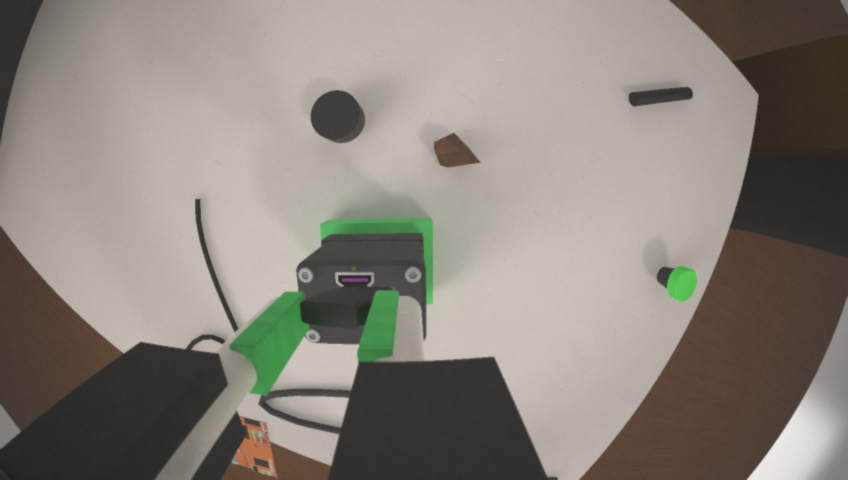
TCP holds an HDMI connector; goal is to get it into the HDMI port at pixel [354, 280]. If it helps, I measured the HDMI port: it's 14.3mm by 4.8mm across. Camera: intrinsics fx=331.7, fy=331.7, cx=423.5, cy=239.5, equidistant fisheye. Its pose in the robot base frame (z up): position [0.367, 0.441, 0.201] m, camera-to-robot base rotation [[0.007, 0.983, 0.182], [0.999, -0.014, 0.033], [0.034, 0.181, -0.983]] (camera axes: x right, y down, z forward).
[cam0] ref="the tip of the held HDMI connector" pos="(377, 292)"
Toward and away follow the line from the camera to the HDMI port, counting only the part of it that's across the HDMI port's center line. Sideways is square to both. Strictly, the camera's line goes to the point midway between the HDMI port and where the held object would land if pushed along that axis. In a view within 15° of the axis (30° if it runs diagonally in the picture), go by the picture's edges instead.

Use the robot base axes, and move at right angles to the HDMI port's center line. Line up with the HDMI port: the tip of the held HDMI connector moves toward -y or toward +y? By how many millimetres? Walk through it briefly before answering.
Move to the right ≈ -10.3 mm, along [0.42, 0.91, 0.00]
Move further from the camera ≈ 3.1 mm, along [0.91, -0.42, 0.00]
y: -10.3 × 0.91 + 3.1 × -0.42 = -10.7 mm
Answer: 10.7 mm -y
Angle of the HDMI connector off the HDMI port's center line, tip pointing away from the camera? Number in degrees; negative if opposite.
2
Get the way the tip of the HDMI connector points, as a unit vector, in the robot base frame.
[0.16, 0.27, -0.95]
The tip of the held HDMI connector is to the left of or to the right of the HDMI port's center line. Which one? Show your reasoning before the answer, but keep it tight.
Tip at (377, 292), HDMI port at (354, 280)
Gap along the axis ≈ 10.3 mm
Pushed straight in, it lands at (380, 283)
Its miss has a component of 24.7 px to the right
Scale that way ≈ 2.4 px/mm
Offset = 24.7 / 2.4 = 10.3 mm
Answer: right
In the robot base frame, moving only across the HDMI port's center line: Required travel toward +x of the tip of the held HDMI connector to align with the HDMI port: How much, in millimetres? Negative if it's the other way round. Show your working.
Move to the right ≈ -10.3 mm, along [0.42, 0.91, 0.00]
Move further from the camera ≈ 3.1 mm, along [0.91, -0.42, 0.00]
x: -10.3 × 0.42 + 3.1 × 0.91 = -1.5 mm
Answer: -1.5
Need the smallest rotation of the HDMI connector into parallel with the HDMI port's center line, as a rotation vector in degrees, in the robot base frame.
[-16, 9, 0]
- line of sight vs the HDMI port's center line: 20°
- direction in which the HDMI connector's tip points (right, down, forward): [0.23, -0.02, 0.97]
